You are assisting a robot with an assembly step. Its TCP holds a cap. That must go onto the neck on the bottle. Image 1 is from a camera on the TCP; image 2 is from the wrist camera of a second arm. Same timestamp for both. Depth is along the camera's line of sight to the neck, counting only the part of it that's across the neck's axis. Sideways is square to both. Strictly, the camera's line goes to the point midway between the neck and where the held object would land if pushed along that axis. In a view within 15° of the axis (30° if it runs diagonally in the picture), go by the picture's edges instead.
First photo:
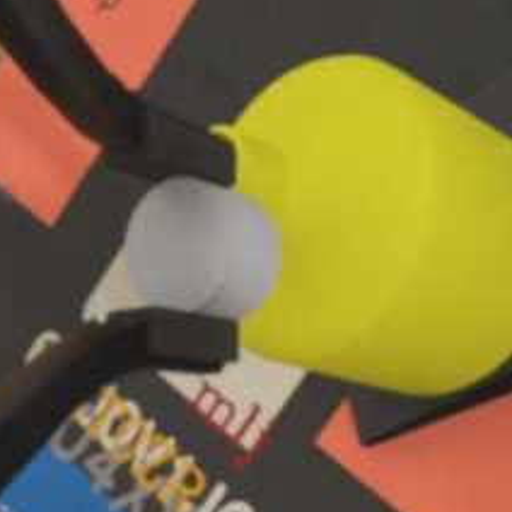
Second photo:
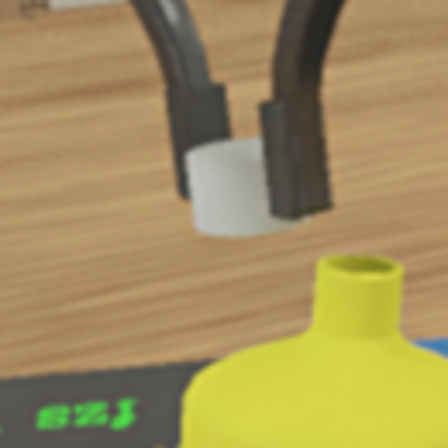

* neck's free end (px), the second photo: [360, 265]
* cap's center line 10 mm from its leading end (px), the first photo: [187, 249]
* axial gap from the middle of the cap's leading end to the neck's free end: 0.45 cm
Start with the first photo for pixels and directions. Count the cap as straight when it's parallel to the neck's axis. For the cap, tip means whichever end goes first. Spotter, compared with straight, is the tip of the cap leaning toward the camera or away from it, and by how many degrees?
Away from the camera, 10°
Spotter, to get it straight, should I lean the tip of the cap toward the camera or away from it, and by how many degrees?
Toward the camera, 10°
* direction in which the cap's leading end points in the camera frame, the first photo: [0.57, -0.01, 0.82]
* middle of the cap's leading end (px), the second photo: [254, 221]
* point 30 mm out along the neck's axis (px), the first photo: [62, 108]
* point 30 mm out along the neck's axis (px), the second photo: [375, 93]
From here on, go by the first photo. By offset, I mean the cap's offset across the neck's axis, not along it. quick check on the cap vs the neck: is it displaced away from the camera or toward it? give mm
toward the camera, 15.7 mm
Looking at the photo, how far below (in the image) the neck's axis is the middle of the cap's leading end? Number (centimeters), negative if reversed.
+1.20
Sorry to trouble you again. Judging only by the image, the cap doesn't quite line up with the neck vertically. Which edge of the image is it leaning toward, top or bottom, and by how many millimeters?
Bottom, 12.0 mm
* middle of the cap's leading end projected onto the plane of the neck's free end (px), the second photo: [252, 246]
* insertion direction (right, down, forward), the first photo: [0.68, 0.09, 0.73]
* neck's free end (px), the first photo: [210, 169]
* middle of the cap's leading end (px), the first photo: [227, 259]
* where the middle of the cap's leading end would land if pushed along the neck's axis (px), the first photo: [247, 266]
